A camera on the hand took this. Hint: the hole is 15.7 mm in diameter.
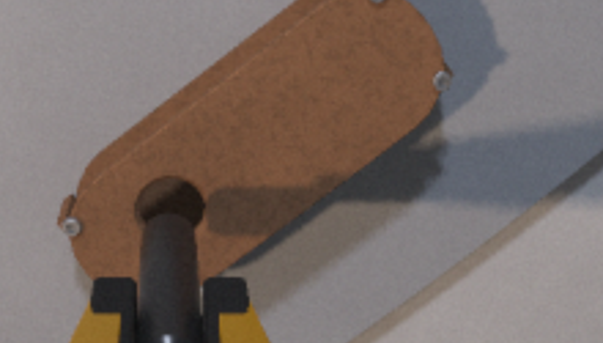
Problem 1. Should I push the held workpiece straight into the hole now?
Yes. It's lined up and straight, so push it straight in.
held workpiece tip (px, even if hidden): (168, 235)
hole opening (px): (172, 211)
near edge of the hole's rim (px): (172, 180)
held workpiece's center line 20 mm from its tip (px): (169, 273)
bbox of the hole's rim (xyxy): [139, 180, 205, 241]
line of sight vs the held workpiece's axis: 23°
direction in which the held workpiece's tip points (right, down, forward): [-0.01, -0.22, 0.98]
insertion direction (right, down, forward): [0.00, -0.22, 0.98]
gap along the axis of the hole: 1.45 cm
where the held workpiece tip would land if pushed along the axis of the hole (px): (168, 211)
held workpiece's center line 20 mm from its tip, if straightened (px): (168, 273)
